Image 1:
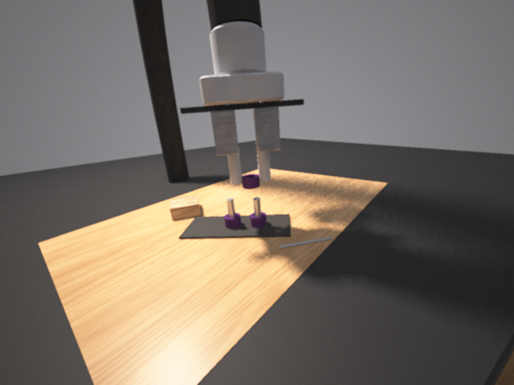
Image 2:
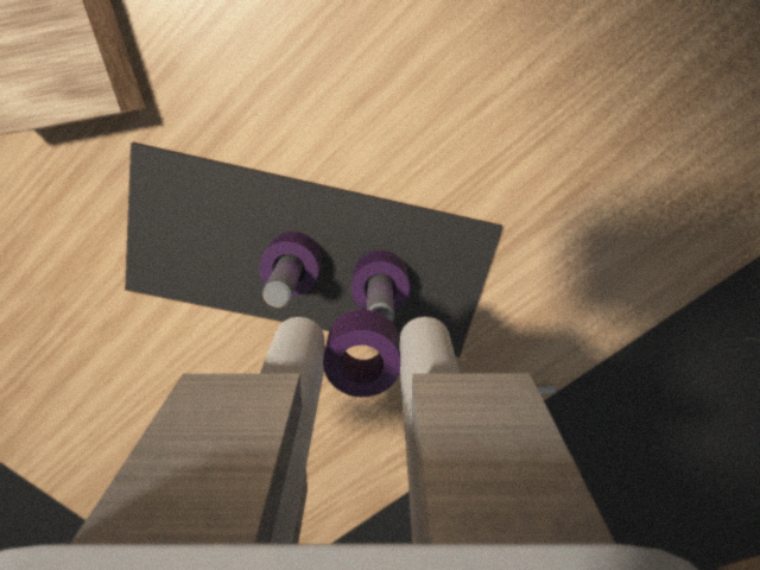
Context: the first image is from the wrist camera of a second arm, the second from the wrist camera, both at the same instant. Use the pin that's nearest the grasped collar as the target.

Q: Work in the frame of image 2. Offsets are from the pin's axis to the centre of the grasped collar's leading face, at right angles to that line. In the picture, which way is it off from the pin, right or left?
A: left

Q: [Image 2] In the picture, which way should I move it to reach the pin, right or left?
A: right

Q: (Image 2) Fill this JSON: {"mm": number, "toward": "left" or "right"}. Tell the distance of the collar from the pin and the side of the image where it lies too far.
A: {"mm": 5.1, "toward": "left"}

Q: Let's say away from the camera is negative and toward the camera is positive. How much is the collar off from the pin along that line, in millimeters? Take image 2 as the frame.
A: -0.7 mm

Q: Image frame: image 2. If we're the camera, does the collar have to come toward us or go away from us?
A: toward us

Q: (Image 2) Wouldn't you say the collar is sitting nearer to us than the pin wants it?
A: No
